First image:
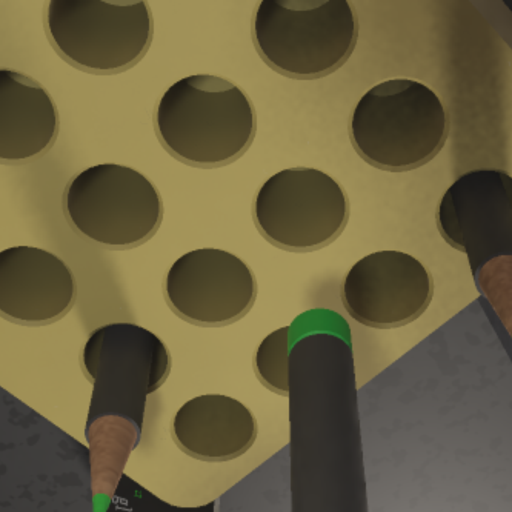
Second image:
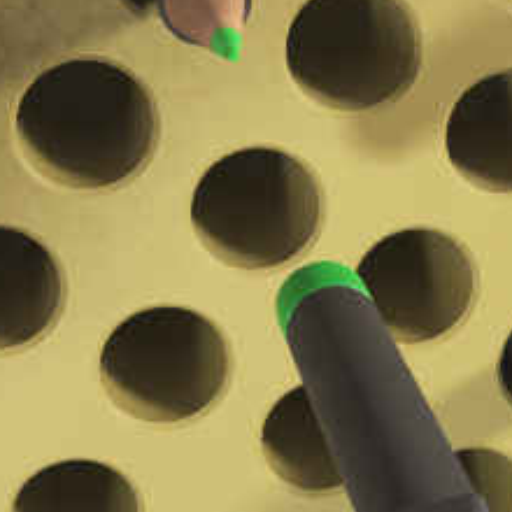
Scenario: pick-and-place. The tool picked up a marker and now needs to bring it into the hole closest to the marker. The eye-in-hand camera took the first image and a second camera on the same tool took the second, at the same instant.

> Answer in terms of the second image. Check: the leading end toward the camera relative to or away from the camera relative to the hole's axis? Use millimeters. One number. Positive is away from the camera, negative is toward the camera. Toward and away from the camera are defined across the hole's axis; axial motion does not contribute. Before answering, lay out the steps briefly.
The second image: leading end at (320, 301), hole at (256, 211)
The first image: leading end at (319, 331), hole at (300, 209)
Let g be the gap along the axis, d the offset away from the second image's camera, and s the offset to the right in the second image
s ≈ 2.8 mm
In the second image it looks 12.9 mm out along the axis: 0.36 g + 0.93 d - 0.01 s = 12.9
In the first image it looks 21.6 mm out along the axis: 0.47 g + 0.06 d + 0.88 s = 21.6
Solving: g = 41.0 mm, d = -2.0 mm
So: -2.0
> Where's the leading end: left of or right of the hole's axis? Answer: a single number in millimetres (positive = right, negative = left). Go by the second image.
2.8
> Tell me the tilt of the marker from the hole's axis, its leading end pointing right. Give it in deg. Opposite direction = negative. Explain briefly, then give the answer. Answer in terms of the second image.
Leading end at (320, 301)
30 mm back along its center line: (370, 408)
If it were straight, that would be at (369, 408)
The difference has a component of 0.5 px right
At about 9.49 px/mm, that's 0.5 / 9.49 = 0.1 mm
Its rear end leans asin(0.1 / 30) = 0° that way
So: 0
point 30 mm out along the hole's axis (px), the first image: (304, 286)
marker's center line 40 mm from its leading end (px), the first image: (327, 478)
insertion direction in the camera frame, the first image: [-0.06, -0.58, 0.81]
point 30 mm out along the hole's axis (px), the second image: (290, 290)
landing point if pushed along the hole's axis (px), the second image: (269, 191)
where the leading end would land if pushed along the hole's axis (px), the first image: (312, 221)
